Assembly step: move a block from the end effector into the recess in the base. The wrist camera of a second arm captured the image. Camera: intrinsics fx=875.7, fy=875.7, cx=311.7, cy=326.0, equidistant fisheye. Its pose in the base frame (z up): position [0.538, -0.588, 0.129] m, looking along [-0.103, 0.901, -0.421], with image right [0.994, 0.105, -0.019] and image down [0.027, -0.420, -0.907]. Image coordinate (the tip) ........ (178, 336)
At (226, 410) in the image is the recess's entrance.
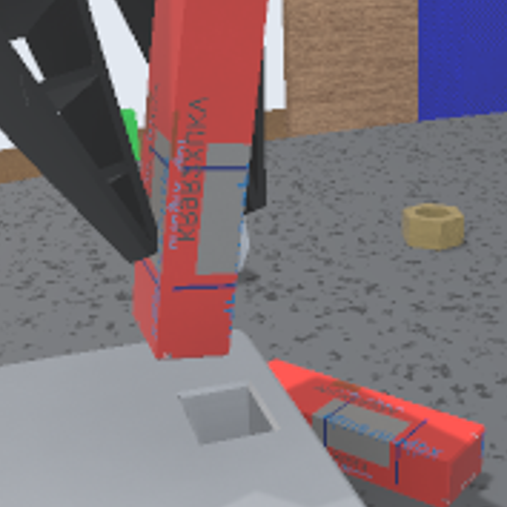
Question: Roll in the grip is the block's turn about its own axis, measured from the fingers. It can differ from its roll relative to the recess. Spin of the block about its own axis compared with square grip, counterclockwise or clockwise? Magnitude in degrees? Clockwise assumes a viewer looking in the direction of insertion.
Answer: clockwise, 21.2°

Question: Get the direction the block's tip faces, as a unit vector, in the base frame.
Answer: [-0.15, -0.03, -0.99]

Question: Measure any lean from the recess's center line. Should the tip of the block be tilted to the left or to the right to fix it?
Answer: The tip should be tilted to the right.

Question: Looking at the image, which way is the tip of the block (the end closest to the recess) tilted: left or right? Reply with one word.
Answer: left

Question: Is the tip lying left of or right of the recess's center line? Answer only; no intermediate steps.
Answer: left

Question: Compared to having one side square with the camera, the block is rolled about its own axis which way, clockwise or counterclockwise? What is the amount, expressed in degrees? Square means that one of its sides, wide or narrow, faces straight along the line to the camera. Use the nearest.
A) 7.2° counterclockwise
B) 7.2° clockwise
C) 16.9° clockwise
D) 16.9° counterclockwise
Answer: D

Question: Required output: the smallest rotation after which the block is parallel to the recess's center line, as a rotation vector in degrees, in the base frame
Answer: [2, -8, 0]

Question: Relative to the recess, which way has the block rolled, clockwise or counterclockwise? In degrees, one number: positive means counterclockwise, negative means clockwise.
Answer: 3.4

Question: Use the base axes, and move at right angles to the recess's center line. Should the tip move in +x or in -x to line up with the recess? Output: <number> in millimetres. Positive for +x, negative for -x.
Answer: 7

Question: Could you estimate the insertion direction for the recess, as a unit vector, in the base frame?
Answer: [0.00, 0.00, -1.00]

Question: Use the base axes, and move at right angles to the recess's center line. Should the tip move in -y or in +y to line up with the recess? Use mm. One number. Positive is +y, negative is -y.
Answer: 6

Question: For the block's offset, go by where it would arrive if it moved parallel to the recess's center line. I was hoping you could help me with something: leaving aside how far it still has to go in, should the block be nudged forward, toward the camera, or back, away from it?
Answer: back

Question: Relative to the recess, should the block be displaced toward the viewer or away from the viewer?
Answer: Away from the viewer

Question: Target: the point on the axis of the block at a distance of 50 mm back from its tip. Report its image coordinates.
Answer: (200, 87)

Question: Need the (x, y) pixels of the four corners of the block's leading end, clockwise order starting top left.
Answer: (136, 318), (196, 315), (223, 355), (158, 360)

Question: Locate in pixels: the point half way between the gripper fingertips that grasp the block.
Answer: (199, 234)

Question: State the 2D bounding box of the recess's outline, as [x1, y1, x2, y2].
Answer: [181, 382, 275, 441]

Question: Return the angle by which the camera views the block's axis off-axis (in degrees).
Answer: 64.4°

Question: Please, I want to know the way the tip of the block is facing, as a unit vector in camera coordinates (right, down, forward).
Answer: [-0.13, 0.90, 0.41]

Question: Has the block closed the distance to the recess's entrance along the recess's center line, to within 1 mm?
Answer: no

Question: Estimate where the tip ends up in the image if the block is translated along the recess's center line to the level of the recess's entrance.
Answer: (186, 422)

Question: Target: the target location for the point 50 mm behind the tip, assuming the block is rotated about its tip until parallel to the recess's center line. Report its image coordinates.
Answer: (159, 87)
